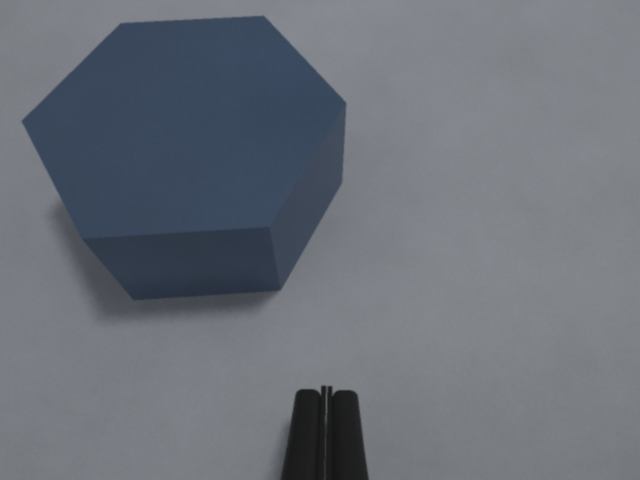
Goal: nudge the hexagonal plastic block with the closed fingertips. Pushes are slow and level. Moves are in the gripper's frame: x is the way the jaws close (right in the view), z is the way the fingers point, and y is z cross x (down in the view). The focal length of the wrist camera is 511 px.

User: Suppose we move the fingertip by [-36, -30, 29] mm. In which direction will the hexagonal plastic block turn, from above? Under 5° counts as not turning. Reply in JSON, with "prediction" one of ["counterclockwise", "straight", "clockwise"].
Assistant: {"prediction": "clockwise"}

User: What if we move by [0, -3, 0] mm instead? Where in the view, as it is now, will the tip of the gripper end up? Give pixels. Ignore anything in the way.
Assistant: [326, 405]
